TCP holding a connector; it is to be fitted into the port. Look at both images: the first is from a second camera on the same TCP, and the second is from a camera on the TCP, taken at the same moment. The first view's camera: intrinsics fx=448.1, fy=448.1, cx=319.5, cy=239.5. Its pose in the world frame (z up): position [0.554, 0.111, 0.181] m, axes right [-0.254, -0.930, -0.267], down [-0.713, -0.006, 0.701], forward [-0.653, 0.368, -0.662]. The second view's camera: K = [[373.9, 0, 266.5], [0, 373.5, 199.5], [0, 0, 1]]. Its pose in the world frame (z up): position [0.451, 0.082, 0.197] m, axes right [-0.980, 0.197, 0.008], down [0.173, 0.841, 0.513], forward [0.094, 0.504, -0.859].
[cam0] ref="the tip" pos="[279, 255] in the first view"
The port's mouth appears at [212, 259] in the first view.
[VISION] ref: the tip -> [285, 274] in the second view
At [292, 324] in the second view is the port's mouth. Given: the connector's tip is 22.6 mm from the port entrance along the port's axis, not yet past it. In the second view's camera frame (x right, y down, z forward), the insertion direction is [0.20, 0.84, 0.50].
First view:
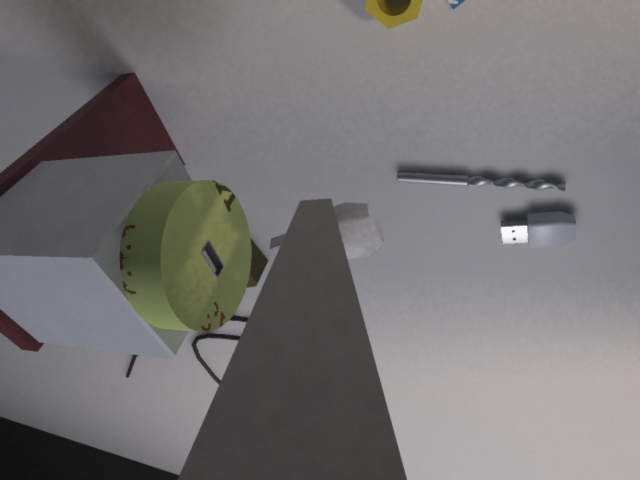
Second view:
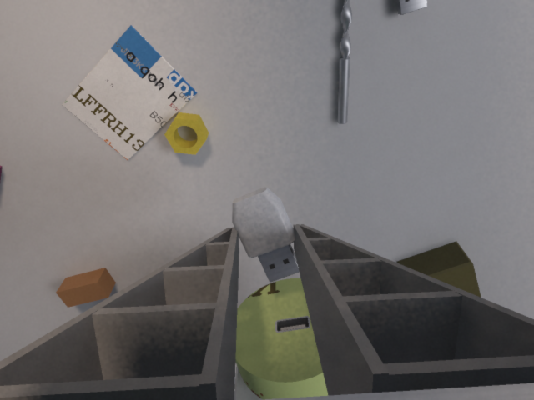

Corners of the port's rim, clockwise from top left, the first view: [208, 240], [223, 266], [217, 277], [201, 251]
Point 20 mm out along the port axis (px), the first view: [267, 260]
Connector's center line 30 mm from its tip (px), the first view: [368, 225]
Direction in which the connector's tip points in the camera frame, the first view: [-0.90, 0.31, 0.32]
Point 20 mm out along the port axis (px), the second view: [283, 286]
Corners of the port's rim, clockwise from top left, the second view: [276, 321], [307, 317], [308, 326], [277, 331]
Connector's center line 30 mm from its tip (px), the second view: [252, 201]
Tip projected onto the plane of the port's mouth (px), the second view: [295, 316]
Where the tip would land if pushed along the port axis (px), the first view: [218, 254]
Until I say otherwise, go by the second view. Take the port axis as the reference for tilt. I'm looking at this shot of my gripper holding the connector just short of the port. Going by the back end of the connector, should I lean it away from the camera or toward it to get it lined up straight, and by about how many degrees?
Toward the camera, 15°
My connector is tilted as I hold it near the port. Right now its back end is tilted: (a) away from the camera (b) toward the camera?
a
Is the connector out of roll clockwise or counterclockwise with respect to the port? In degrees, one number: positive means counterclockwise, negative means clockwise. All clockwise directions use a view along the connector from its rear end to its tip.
1
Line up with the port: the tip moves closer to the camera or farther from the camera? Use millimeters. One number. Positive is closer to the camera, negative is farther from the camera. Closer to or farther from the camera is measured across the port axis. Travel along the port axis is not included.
3.2
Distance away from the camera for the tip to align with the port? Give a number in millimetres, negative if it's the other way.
-3.2
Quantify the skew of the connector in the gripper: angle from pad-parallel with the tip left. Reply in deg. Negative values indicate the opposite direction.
-21
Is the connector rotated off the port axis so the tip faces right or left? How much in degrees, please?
Right, 10°
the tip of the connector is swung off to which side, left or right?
right
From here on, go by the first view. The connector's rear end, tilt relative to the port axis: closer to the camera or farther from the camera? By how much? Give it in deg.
Farther, 1°
